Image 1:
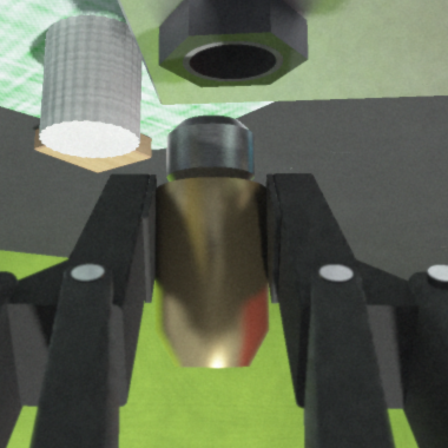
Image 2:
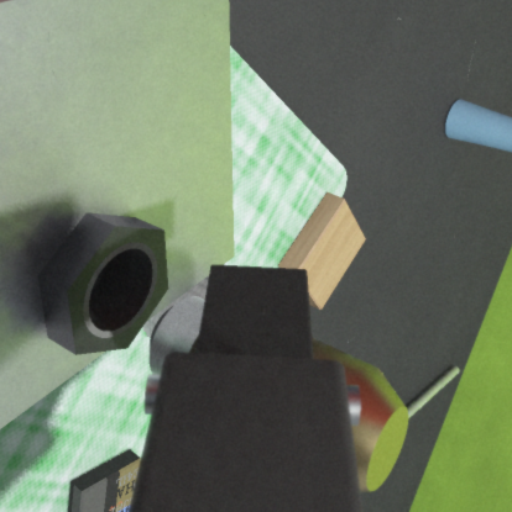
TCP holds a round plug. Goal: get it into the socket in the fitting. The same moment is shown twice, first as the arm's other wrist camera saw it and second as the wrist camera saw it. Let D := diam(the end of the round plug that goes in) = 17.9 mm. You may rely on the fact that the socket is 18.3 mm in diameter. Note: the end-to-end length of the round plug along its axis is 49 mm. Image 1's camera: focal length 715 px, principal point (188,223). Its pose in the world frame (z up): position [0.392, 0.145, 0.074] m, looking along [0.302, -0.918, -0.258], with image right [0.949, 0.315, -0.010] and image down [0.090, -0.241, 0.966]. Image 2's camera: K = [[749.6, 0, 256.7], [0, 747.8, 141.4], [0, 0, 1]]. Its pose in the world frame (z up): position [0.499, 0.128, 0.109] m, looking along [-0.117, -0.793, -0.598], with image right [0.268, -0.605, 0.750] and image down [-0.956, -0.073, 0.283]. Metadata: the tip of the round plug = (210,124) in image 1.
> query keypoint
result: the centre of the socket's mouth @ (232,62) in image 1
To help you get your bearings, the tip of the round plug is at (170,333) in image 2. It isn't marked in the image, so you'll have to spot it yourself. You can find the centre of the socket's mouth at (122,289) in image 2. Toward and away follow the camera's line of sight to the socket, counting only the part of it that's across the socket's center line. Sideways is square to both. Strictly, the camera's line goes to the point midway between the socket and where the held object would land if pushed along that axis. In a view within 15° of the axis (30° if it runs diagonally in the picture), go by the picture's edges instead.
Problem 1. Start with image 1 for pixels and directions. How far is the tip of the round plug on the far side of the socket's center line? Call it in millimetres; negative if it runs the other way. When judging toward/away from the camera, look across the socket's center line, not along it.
0
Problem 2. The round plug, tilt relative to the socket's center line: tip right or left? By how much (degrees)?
0 degrees
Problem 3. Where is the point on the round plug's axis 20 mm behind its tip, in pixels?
(211,219)
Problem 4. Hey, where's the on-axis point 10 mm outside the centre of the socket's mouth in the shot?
(233,108)
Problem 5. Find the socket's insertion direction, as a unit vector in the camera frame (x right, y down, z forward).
[0.00, -0.98, 0.18]
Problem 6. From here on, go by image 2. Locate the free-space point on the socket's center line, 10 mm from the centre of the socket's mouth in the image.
(156,307)
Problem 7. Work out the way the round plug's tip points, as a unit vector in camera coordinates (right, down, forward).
[-0.80, -0.25, 0.54]
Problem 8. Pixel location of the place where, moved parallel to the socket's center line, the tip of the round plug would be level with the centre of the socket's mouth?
(123,308)
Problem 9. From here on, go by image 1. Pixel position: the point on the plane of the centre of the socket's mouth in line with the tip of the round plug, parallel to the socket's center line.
(209,63)
